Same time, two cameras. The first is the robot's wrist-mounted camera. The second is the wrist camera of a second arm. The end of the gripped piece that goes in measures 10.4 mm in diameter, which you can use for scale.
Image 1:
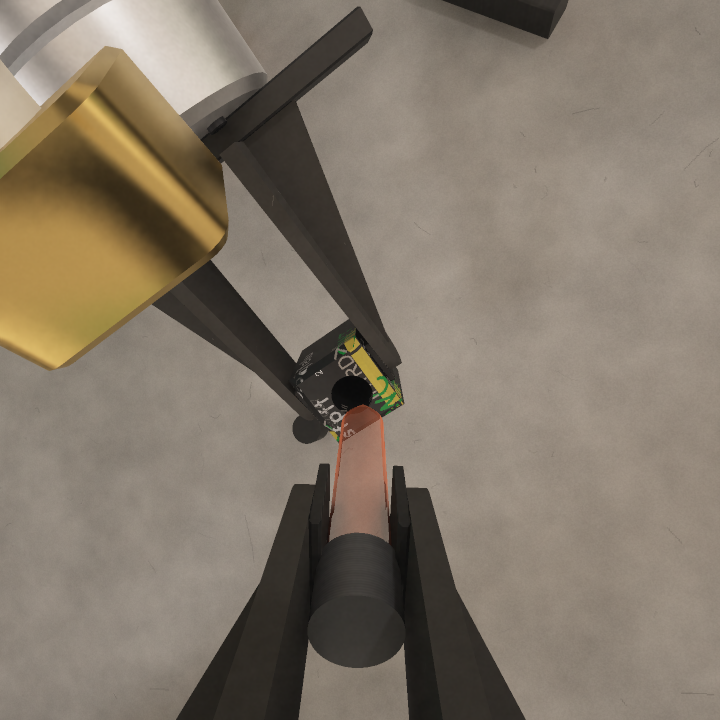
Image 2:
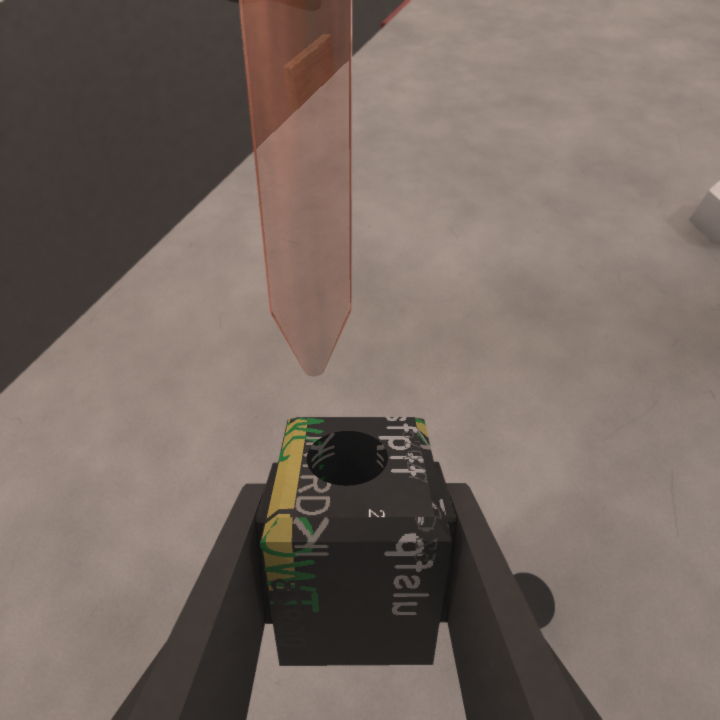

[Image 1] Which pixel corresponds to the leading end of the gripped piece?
x=362, y=409
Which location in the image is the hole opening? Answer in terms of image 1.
x=352, y=395
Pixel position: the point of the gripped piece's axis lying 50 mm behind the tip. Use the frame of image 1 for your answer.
x=358, y=545
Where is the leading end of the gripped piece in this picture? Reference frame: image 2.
x=314, y=371
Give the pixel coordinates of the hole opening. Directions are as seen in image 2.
x=347, y=456
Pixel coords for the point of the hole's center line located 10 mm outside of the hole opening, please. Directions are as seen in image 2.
x=346, y=402
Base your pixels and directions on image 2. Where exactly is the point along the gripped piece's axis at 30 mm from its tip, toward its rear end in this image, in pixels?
x=302, y=123
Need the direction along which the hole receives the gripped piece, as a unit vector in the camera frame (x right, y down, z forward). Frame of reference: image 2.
[0.00, 0.88, 0.48]
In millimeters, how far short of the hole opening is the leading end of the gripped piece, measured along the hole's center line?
15.4 mm
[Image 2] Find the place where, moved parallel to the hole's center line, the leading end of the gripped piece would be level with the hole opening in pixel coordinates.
x=318, y=457
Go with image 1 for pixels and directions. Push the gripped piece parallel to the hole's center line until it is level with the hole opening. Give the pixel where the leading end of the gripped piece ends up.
x=363, y=386
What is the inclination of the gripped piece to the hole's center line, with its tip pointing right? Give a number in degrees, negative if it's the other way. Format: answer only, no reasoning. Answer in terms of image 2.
-0.2
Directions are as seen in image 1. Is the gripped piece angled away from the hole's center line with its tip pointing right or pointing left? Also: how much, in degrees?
right, 0.3 degrees
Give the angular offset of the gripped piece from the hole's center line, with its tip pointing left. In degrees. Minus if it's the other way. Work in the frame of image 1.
-0.3
